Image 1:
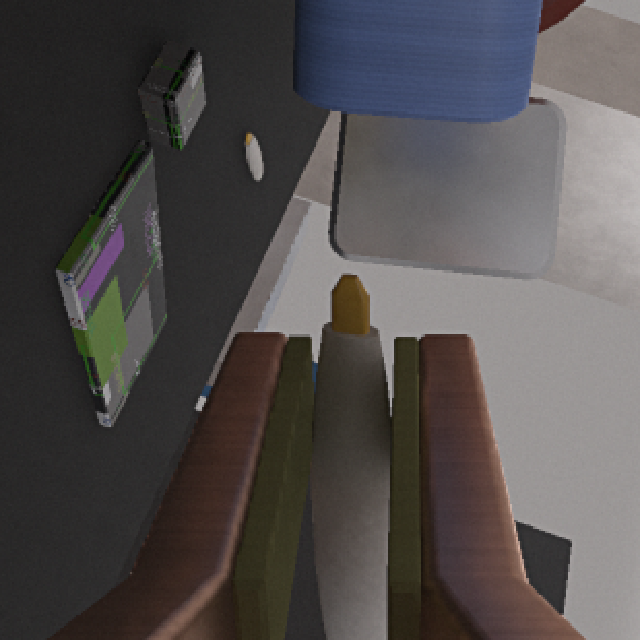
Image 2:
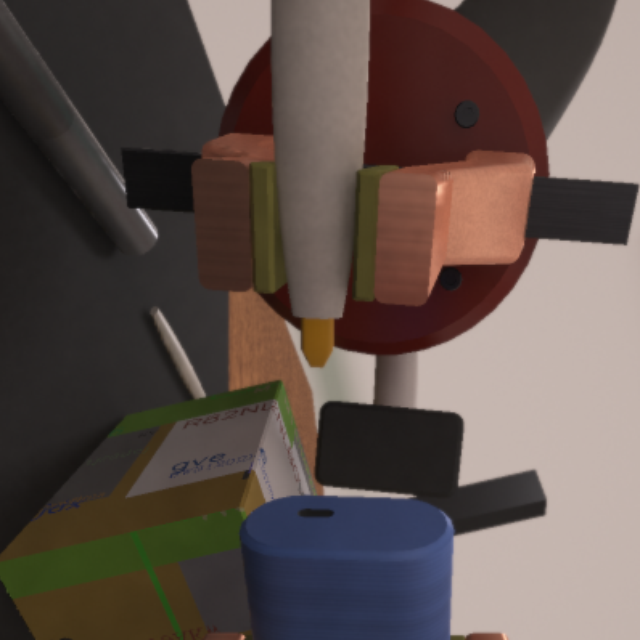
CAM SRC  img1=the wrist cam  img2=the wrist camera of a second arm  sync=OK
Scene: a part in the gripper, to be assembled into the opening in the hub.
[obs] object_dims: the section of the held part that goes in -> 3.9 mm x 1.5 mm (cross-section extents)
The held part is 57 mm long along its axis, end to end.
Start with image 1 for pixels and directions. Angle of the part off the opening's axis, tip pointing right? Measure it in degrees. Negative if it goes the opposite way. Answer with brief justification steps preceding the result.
Tip at [349, 275]
30 mm back along its center line: [353, 507]
If it were straight, that would be at [334, 507]
The difference has a component of 18.9 px right
At about 8.95 px/mm, that's 18.9 / 8.95 = 2.1 mm
Its back end leans asin(2.1 / 30) = 4° that way, so its tip points left
Answer: -4
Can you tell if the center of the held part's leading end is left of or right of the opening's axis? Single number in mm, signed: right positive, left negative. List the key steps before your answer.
Tip at [349, 275], opening at [372, 100]
Gap along the axis ≈ 14.8 mm
Pushed straight in, it lands at [358, 137]
Its miss has a component of 11.8 px left
Scale that way ≈ 10.2 px/mm
Offset = 11.8 / 10.2 = 1.2 mm
Answer: -1.2
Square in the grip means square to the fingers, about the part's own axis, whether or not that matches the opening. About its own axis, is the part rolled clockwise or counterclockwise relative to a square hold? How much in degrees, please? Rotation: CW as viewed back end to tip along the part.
12° counterclockwise
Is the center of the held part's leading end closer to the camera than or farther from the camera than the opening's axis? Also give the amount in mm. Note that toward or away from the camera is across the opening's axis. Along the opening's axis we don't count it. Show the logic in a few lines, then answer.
Tip at [349, 275], opening at [372, 100]
Gap along the axis ≈ 14.8 mm
Pushed straight in, it lands at [358, 137]
Its miss has a component of 37.4 px closer to the camera
Scale that way ≈ 3.64 px/mm
Offset = 37.4 / 3.64 = 10.3 mm
Answer: 10.3 mm closer
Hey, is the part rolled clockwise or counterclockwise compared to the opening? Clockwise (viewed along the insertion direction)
counterclockwise
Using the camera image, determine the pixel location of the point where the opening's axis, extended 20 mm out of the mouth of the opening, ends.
[361, 267]
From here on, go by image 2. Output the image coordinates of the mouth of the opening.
[315, 513]
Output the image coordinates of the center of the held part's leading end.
[316, 366]
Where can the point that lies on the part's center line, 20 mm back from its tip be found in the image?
[318, 192]
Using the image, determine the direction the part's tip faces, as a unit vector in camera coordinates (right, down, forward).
[-0.06, 0.90, 0.43]
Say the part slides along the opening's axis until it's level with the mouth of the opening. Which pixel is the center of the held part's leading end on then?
[323, 473]
